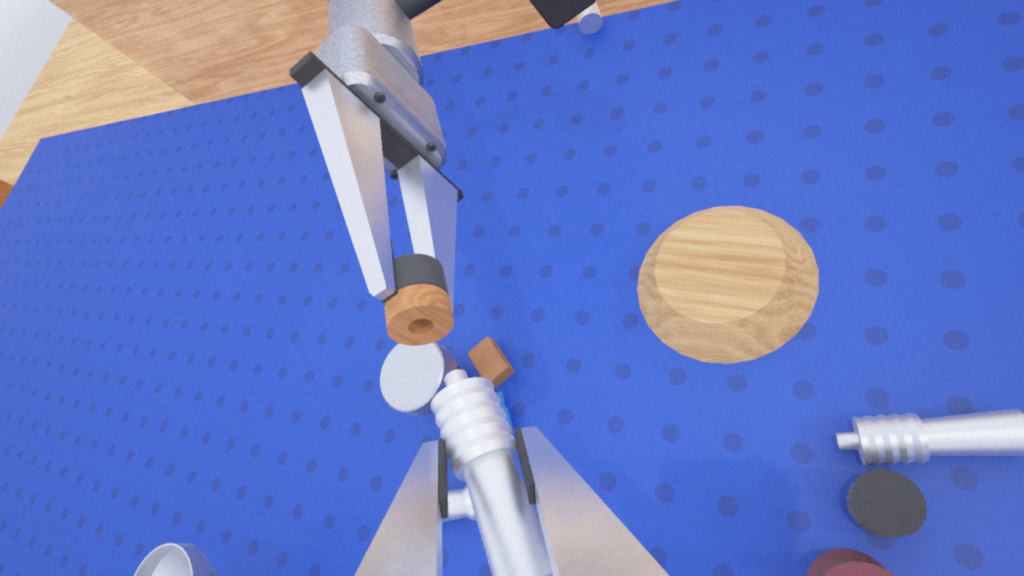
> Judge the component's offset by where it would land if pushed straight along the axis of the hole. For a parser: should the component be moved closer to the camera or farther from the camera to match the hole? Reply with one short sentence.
It should be moved closer to the camera.
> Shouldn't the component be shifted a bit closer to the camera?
Yes
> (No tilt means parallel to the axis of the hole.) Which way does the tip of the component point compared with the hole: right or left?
Left
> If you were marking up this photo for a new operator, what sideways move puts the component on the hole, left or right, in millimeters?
Left, 8.0 mm
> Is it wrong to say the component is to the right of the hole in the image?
No
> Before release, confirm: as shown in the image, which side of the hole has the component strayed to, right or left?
Right
